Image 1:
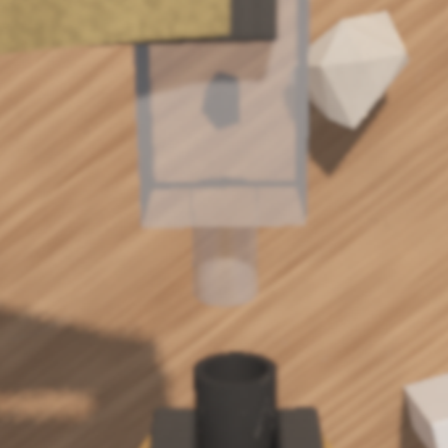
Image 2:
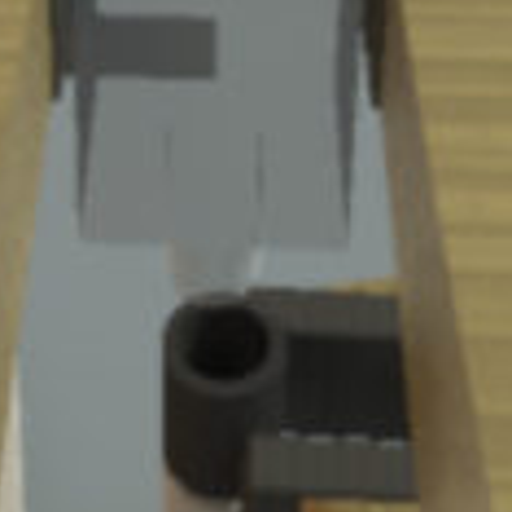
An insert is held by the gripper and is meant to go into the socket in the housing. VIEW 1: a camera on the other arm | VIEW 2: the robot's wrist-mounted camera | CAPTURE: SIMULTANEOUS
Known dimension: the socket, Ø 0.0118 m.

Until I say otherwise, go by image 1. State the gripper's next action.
Shift the insert 2 mm right and 2 mm toward the camera. Then push it straight in.
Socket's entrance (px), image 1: (235, 368)
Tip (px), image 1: (225, 295)
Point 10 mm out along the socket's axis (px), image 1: (234, 317)
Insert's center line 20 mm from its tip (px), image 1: (223, 186)
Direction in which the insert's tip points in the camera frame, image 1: [0.02, 0.94, 0.35]
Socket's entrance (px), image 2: (224, 341)
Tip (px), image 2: (212, 269)
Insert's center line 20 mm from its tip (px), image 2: (214, 140)
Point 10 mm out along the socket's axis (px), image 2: (225, 281)
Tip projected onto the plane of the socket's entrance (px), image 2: (210, 352)
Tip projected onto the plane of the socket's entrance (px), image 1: (226, 364)
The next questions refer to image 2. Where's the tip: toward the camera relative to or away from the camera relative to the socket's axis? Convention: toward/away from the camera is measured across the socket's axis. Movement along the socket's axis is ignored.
Toward
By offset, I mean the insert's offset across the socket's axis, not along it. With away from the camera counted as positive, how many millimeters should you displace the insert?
2 mm
